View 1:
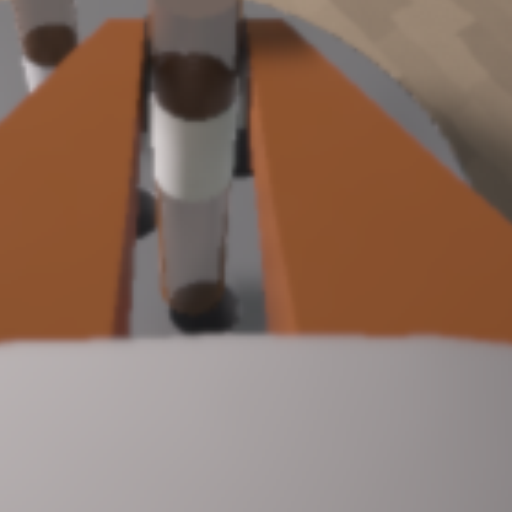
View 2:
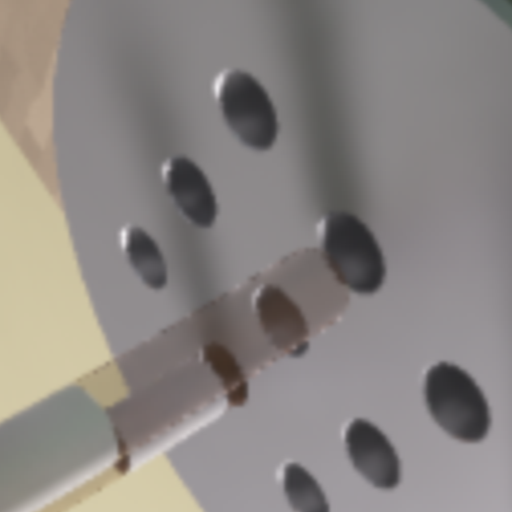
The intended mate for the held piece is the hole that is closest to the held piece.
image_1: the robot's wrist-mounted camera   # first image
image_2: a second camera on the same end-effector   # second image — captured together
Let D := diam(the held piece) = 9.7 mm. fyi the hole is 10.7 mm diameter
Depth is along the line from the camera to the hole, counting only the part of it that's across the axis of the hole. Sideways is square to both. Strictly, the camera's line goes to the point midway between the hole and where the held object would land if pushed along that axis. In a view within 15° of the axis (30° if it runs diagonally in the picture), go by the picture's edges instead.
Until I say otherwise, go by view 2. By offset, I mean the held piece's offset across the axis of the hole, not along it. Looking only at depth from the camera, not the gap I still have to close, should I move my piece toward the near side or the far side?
Toward the near side.
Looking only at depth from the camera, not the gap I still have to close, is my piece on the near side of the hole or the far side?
It's on the far side.
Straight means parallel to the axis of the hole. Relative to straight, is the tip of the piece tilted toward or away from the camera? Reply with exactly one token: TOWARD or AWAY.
AWAY
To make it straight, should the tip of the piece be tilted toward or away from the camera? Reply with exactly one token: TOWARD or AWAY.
TOWARD
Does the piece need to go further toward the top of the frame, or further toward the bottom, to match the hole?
Further toward the top
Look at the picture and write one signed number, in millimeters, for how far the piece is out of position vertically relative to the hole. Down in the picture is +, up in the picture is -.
+1.0 mm
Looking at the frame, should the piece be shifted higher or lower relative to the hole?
Higher
